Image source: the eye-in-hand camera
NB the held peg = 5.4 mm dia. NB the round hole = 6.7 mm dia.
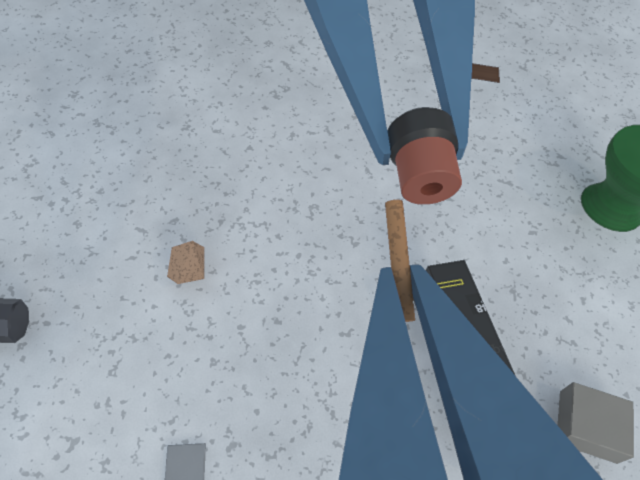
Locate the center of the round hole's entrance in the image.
(431, 189)

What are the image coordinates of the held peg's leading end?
(393, 202)

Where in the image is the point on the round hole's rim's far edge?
(432, 194)

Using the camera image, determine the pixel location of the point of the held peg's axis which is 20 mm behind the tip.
(400, 268)

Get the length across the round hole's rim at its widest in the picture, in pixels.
23

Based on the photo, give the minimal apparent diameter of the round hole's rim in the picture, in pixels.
12

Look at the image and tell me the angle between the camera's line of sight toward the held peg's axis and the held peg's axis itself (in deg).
72

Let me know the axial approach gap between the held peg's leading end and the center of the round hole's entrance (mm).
1.8

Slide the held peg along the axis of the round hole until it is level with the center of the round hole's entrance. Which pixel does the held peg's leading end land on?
(393, 197)

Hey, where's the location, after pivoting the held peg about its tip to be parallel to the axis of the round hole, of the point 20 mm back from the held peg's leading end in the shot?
(403, 262)

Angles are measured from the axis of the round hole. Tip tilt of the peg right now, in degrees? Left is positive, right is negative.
-4°

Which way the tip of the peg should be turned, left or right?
It should be turned to the left.

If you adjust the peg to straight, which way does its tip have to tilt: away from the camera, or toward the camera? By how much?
Away from the camera, 13 degrees

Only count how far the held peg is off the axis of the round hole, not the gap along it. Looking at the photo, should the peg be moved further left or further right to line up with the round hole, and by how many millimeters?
Further right, 11.4 mm

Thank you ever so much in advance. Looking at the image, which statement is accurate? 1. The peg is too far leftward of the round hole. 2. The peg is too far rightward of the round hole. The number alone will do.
1
